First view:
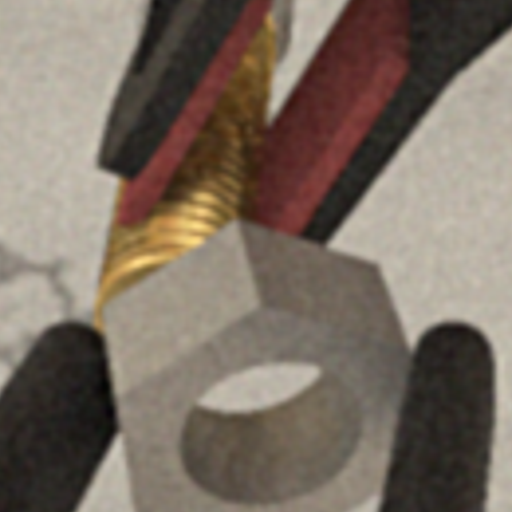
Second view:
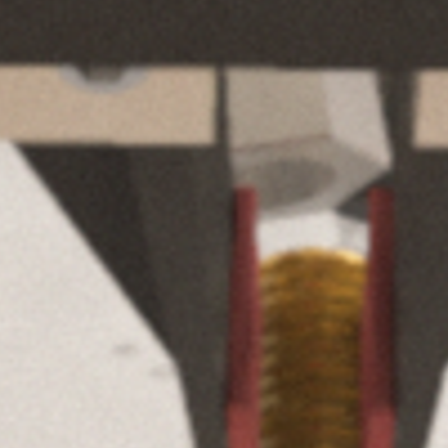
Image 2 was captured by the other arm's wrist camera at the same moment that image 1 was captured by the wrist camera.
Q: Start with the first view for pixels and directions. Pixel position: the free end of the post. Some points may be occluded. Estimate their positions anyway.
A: (173,319)
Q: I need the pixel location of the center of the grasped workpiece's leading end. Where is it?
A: (248,344)
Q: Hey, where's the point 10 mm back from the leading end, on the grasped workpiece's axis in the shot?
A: (271,434)
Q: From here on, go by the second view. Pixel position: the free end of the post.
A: (313,272)
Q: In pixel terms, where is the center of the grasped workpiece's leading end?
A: (269,186)
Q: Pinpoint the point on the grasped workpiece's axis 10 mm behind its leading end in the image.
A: (251,83)
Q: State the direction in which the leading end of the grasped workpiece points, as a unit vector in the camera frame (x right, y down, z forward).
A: [0.16, 0.96, -0.23]
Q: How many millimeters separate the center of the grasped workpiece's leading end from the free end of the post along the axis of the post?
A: 6 mm
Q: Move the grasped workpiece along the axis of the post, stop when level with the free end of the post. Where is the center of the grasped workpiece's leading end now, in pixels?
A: (267,248)
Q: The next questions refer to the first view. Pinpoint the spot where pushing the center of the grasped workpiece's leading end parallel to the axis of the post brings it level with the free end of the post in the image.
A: (252,292)
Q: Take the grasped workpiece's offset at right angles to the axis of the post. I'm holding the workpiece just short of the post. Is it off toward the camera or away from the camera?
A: It's off toward the camera.
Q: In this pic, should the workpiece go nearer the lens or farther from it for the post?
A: Farther
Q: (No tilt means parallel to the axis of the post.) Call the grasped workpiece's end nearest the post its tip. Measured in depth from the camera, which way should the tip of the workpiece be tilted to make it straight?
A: Toward the camera
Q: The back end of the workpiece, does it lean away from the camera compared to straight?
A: No
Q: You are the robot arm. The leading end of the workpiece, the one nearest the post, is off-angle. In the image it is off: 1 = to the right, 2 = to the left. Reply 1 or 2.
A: 2
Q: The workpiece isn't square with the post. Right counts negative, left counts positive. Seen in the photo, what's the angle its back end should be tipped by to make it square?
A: 12°
